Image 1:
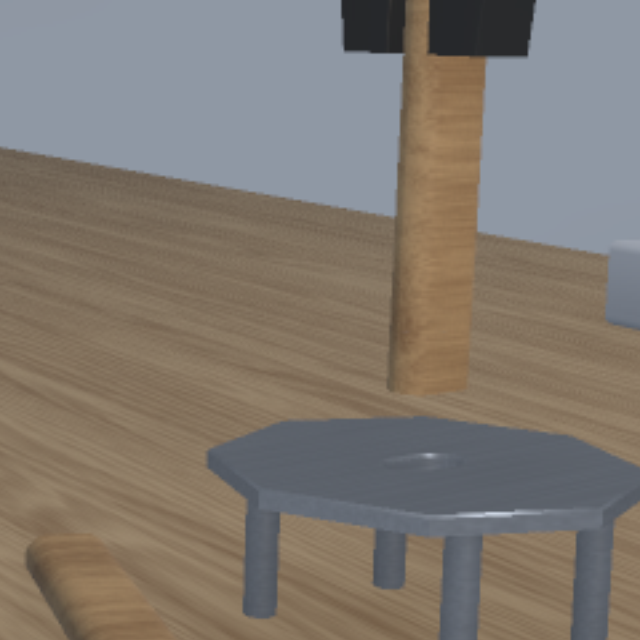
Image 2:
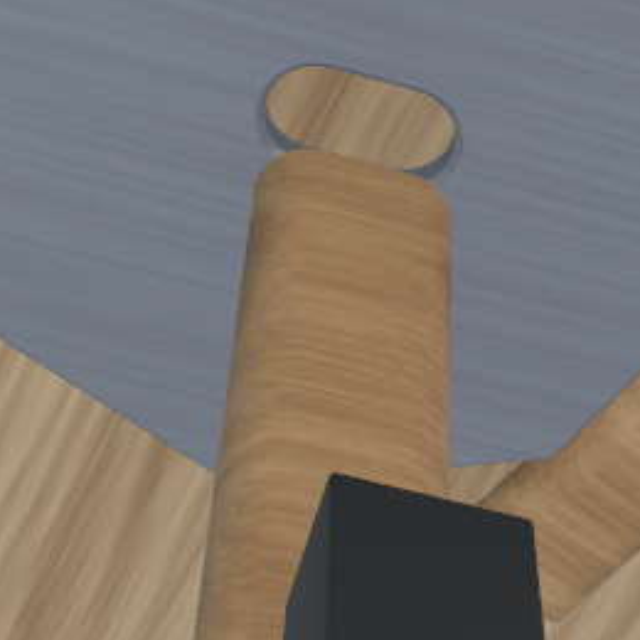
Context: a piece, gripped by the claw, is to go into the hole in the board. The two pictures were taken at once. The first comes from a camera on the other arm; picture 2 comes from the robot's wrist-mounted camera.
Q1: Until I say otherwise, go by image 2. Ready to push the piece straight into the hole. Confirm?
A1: Yes. It's lined up and straight, so push it straight in.
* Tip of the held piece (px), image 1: [427, 388]
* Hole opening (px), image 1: [423, 461]
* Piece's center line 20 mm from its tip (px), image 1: [434, 247]
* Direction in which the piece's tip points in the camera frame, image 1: [-0.03, 0.99, 0.15]
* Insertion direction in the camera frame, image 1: [-0.02, 0.99, 0.14]
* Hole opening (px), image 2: [359, 130]
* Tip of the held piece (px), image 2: [352, 210]
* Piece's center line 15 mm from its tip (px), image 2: [343, 335]
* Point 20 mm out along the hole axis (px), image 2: [348, 287]
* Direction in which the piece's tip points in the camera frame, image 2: [-0.02, -0.60, 0.80]
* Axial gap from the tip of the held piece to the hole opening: 10.7 mm
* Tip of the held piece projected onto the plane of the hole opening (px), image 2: [358, 129]
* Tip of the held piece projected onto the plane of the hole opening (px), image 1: [424, 461]
